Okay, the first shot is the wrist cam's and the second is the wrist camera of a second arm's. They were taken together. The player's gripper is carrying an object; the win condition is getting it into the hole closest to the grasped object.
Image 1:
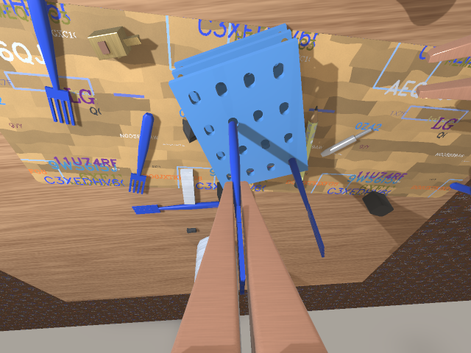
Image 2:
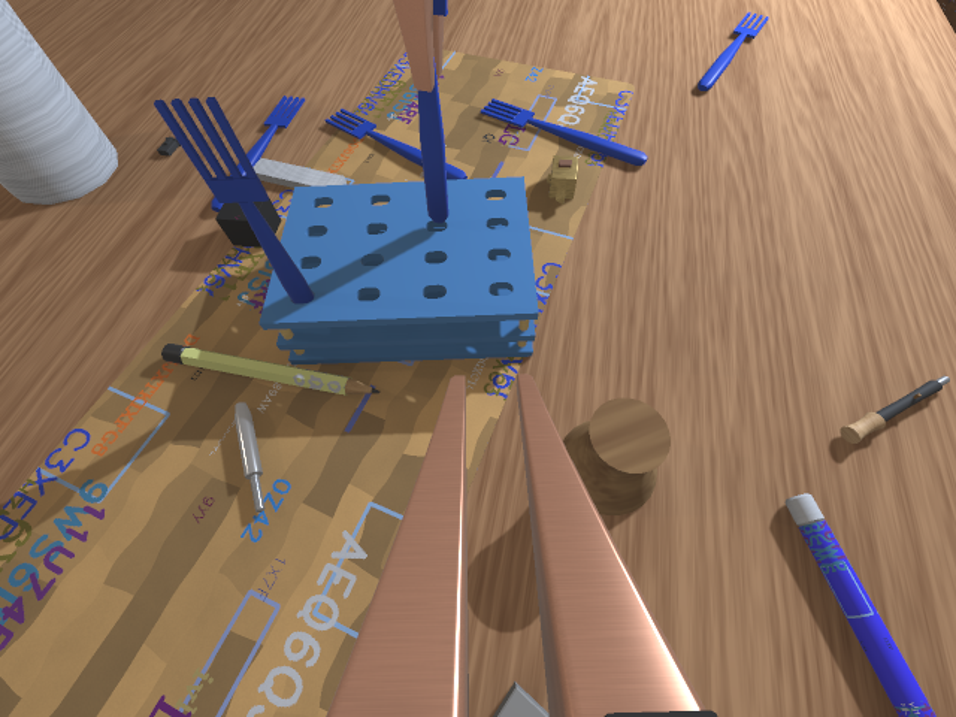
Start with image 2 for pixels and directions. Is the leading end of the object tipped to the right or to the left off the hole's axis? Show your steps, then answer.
Leading end at [438, 220]
50 mm back along its center line: [431, 130]
If it were straight, that would be at [426, 131]
The difference has a component of 5.3 px to the right
At about 2.32 px/mm, that's 5.3 / 2.32 = 2.3 mm
Its tail end leans asin(2.3 / 50) = 3° that way, so its leading end points to the left
Answer: Left

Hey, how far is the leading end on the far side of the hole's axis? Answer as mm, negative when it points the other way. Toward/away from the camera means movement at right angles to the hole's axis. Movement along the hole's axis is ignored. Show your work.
Image 2: leading end at [438, 220], hole at [436, 226]
Image 1: leading end at [232, 124], hole at [233, 123]
Let g be the gap along the axis, d the offset away from image 2's camera, and s the offset to the right in image 2
s ≈ 1.7 mm
In image 2 it looks 2.7 mm out along the axis: 0.73 g + 0.69 d = 2.7
In image 1 it looks -0.8 mm across the axis (right is positive): -0.95 d - 0.32 s = -0.8
Solving: g = 3.4 mm, d = 0.3 mm
Answer: 0.3

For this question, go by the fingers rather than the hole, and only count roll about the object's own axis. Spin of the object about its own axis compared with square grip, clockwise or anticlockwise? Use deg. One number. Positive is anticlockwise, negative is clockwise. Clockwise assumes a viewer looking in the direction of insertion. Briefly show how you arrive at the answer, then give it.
Across its leading end, its midline runs from [432, 218] to [444, 221]
Square in the fingers, that would run from [432, 218] to [444, 221]
So it's rolled about 0°
Answer: 0

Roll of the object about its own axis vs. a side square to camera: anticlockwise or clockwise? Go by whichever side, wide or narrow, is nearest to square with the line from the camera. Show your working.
Across its leading end, its midline runs from [432, 218] to [444, 221]
Square to the camera, that would run from [432, 220] to [445, 219]
So it's rolled about 21° clockwise
Answer: Clockwise

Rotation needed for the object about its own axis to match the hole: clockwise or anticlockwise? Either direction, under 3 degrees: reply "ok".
Anticlockwise

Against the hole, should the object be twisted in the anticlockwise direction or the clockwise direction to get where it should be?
anticlockwise
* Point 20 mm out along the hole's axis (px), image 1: [234, 137]
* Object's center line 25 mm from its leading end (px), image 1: [233, 142]
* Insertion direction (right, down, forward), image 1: [-0.04, -0.73, 0.68]
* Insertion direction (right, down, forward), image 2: [0.04, 0.49, 0.87]
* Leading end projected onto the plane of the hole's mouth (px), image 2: [439, 225]
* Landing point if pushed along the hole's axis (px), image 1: [232, 122]

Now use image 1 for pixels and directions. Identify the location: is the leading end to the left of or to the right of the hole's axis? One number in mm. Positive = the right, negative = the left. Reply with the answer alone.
-0.8
